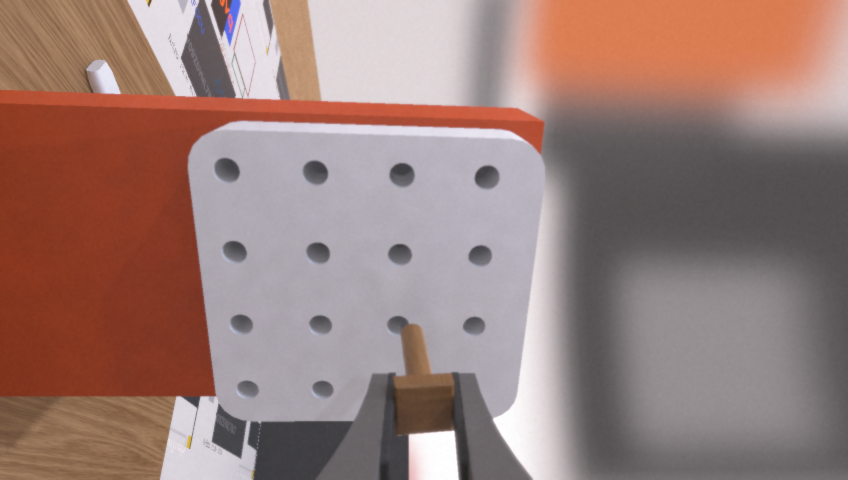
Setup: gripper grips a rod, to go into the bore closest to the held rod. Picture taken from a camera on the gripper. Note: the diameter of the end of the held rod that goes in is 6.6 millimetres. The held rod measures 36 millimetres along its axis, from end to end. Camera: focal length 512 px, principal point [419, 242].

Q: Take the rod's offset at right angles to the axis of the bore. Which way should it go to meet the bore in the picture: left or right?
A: Left

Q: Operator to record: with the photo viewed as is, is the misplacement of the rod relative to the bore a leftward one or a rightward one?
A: Rightward

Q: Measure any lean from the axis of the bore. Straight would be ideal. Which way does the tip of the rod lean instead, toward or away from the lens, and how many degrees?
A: Away from the lens, 3°

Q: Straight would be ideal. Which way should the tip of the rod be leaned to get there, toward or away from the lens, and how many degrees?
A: Toward the lens, 3°

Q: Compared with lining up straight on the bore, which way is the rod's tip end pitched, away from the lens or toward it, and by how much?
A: Away from the lens, 3°

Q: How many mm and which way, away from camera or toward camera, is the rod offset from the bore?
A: 1 mm toward the camera.

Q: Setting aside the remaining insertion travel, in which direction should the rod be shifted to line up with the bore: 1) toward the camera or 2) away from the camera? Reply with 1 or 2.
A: 2

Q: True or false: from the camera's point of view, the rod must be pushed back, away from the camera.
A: True

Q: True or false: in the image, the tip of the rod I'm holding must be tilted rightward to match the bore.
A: True

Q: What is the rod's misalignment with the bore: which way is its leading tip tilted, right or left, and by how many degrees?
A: Left, 3 degrees
